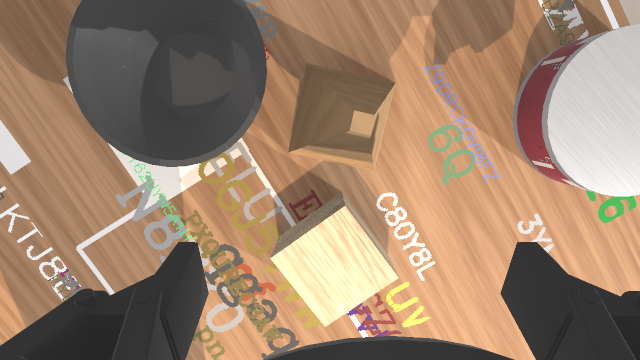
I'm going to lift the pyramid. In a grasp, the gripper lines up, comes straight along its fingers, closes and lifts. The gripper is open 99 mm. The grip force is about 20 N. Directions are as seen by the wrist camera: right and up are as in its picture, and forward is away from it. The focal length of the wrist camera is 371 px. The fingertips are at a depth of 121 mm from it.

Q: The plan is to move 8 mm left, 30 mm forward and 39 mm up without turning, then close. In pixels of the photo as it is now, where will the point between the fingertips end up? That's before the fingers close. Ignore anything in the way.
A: [329, 154]

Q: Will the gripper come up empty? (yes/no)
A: no
